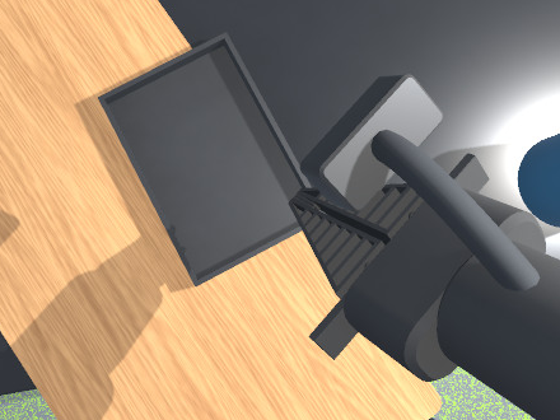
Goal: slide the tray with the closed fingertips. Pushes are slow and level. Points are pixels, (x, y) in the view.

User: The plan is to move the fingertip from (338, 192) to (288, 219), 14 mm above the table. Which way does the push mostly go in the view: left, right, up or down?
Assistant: left

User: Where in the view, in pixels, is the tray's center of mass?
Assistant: (211, 159)

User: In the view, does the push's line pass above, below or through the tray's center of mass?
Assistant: Below it

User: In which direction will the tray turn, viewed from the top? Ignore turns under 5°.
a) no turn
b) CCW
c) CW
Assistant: c
